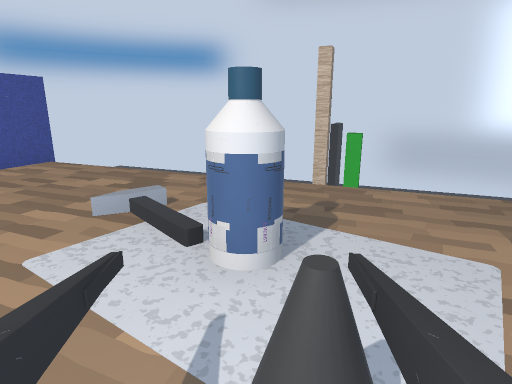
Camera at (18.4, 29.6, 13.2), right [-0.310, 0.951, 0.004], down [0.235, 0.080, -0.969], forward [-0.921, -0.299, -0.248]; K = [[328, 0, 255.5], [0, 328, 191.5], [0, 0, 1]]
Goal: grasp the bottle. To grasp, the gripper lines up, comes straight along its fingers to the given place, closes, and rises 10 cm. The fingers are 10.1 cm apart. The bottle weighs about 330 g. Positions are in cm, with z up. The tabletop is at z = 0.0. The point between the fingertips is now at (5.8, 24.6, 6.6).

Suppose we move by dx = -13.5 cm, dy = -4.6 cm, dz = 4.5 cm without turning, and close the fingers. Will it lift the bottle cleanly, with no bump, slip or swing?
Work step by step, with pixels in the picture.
Open fingertips: (182, 133) and (303, 133)
Their height above the table: 11.1 cm
Way in: clear.
The fingers overlap it by 2.8 cm from their tips.
Width at the pads: 6.5 cm
Once gripped, the pads press on it about 15° from head-on.
Weight: about 330 g
Center of mass: (245, 184)
The pads can hold that.
Answer: Yes.
